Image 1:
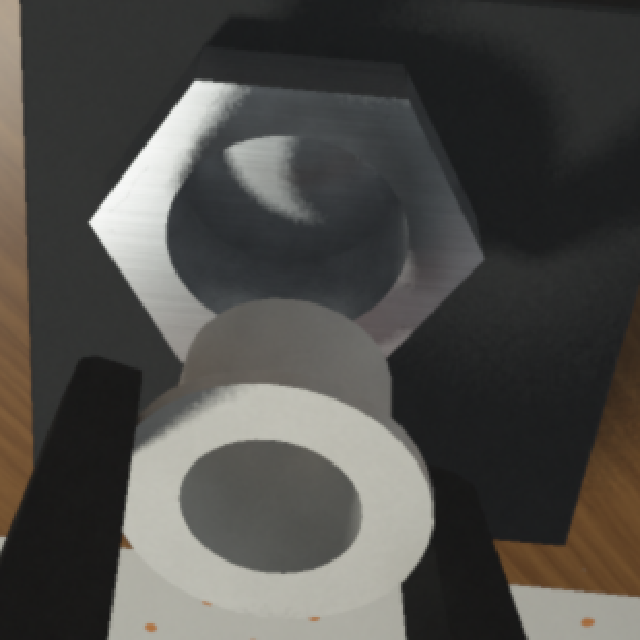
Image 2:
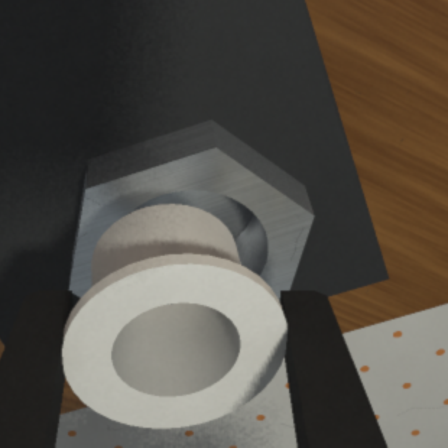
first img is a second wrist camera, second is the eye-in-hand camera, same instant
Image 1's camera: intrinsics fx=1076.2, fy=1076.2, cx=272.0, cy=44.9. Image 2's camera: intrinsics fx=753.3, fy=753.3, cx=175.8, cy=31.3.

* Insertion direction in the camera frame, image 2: [-0.05, -0.44, 0.90]
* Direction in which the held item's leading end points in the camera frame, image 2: [-0.11, -0.43, 0.90]
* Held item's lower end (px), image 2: [164, 262]

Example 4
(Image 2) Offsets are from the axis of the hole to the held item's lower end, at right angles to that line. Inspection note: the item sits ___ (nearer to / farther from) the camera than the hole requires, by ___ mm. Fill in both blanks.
Nearer to, 10.1 mm

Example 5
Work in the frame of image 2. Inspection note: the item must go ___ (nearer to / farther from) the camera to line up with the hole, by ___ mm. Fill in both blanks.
Farther from, 10.1 mm
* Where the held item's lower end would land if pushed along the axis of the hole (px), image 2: [162, 213]
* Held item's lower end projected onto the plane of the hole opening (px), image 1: [290, 311]
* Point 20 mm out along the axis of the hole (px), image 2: [197, 340]
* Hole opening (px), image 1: [286, 240]
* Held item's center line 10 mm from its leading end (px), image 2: [170, 308]
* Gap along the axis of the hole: 12.5 mm
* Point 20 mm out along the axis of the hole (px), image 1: [279, 354]
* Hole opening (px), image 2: [189, 254]
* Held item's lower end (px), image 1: [286, 382]
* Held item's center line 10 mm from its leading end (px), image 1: [278, 447]

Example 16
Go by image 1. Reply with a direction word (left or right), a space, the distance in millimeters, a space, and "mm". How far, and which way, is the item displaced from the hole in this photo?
right 1.0 mm
